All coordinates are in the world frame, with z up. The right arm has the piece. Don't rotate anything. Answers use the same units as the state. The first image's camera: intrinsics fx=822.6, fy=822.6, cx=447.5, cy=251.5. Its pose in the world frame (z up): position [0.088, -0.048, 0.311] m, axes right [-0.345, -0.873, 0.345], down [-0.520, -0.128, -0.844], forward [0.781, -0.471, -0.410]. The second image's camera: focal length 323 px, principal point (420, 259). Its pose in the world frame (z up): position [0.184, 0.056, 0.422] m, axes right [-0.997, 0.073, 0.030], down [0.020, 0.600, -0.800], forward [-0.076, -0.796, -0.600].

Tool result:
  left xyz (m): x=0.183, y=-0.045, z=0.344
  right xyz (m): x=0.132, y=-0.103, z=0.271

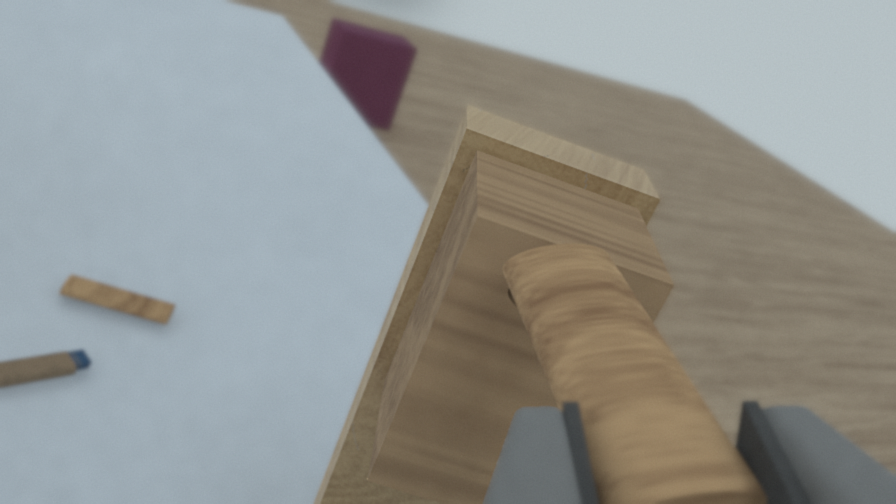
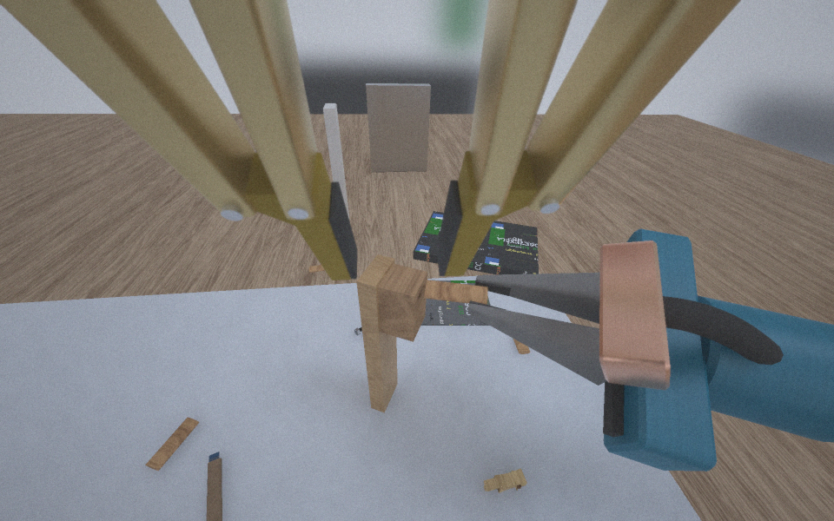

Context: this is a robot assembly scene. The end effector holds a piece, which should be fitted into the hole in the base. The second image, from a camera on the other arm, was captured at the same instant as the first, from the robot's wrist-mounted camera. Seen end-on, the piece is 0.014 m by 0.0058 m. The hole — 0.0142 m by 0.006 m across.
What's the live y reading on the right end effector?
-0.103 m

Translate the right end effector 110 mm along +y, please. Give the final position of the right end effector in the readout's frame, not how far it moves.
x=0.132, y=0.007, z=0.271
